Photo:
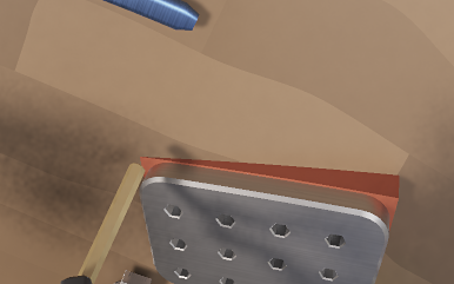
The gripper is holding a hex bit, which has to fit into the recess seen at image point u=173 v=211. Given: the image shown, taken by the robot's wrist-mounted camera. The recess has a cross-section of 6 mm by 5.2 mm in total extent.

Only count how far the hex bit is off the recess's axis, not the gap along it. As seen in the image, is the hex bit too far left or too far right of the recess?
Too far left
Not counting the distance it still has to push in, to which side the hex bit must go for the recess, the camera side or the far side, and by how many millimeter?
To the far side, 17 mm.
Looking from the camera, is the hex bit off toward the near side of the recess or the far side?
Near side
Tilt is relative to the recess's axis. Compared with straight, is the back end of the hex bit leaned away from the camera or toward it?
Away from the camera
